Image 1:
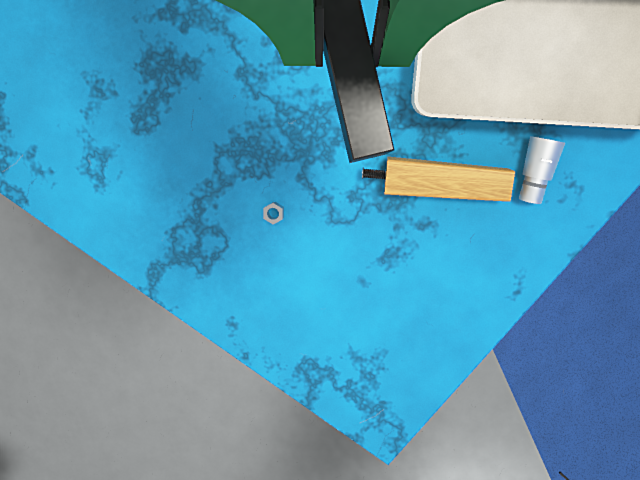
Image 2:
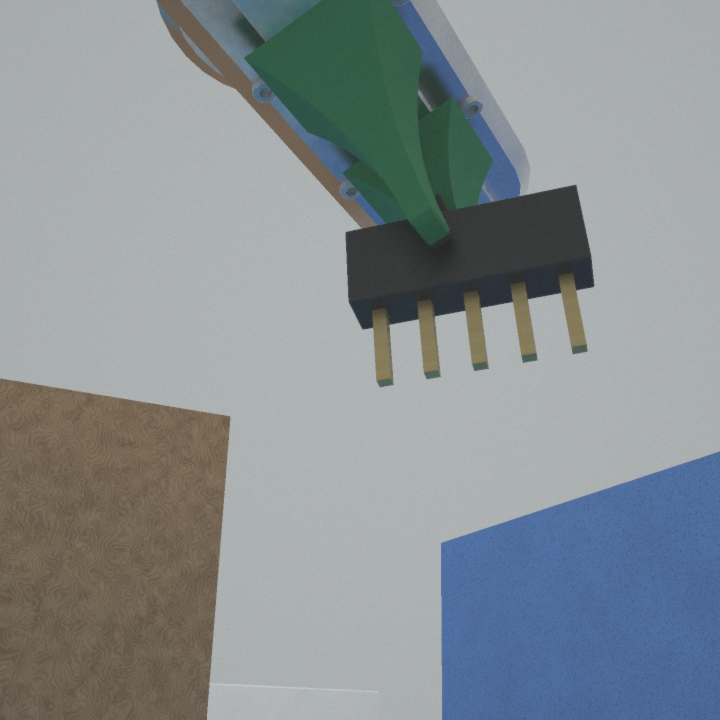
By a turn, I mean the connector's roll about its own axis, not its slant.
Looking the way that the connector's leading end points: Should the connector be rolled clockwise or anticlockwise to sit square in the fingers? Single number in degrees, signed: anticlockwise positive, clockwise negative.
-14

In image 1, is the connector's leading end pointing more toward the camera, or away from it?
away

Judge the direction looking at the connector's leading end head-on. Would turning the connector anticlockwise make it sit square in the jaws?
yes

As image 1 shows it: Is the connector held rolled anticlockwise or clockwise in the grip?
anticlockwise
